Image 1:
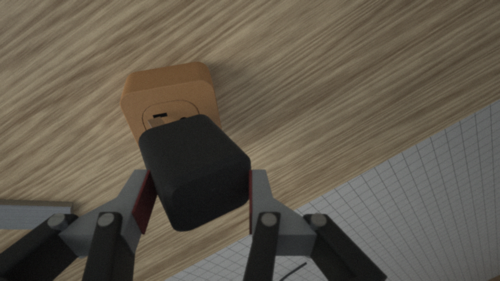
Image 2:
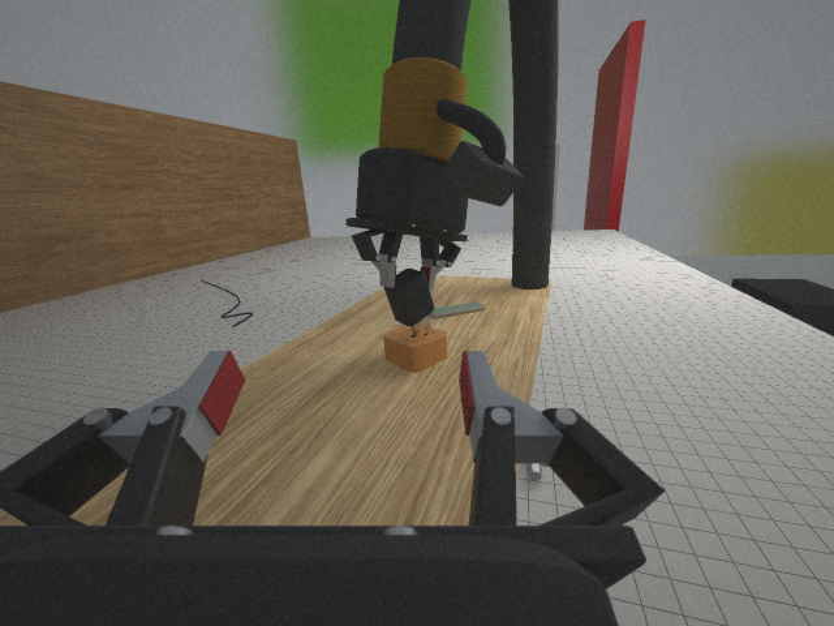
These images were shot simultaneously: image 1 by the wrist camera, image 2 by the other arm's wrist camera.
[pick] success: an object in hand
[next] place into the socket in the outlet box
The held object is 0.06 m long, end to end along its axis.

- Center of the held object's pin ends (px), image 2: [420, 330]
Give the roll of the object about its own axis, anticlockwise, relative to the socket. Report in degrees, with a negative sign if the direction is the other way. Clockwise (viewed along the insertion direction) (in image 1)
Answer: -4
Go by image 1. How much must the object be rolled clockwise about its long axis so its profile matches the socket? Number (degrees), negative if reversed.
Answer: -4
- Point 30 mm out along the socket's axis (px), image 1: [173, 160]
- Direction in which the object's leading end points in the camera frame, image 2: [0.26, 0.80, 0.54]
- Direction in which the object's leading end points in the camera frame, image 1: [-0.52, -0.47, 0.72]
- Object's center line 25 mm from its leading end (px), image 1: [182, 150]
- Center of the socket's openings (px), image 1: [173, 123]
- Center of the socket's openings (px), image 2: [417, 334]
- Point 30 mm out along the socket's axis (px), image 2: [415, 304]
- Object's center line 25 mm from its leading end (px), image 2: [413, 309]
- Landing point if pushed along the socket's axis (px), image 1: [166, 124]
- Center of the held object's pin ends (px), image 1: [166, 127]
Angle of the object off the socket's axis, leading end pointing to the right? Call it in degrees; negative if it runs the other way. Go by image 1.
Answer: -17
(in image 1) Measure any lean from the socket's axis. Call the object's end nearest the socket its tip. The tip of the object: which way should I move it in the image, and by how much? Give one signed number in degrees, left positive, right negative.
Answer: -17°
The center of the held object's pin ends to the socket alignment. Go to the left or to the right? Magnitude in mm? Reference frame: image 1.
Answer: 3 mm right
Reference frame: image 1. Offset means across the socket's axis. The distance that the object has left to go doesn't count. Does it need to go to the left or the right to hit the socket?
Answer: right
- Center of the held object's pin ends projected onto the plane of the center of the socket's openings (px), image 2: [420, 333]
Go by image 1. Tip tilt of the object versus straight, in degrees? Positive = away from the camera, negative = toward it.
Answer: +8°
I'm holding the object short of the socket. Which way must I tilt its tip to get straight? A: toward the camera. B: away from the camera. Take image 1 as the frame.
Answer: A
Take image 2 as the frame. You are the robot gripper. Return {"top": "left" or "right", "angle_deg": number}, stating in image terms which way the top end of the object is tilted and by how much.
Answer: {"top": "left", "angle_deg": 12}
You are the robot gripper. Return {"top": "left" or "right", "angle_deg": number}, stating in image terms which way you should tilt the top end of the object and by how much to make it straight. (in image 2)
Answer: {"top": "right", "angle_deg": 12}
